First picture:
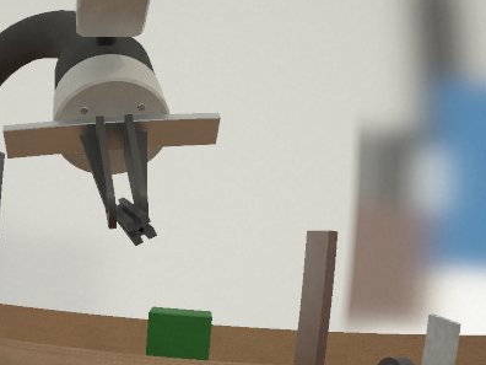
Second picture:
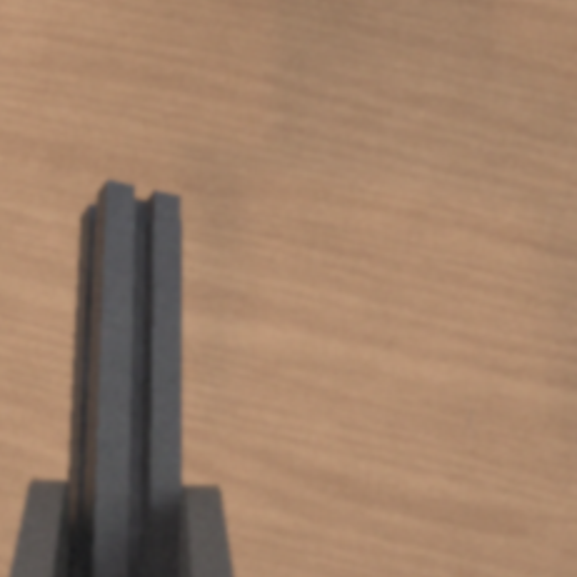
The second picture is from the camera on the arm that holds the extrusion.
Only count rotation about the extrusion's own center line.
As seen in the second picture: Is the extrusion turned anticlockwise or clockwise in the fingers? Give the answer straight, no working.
Clockwise

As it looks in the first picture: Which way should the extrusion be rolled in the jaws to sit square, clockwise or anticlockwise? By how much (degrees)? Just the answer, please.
Clockwise, 21°
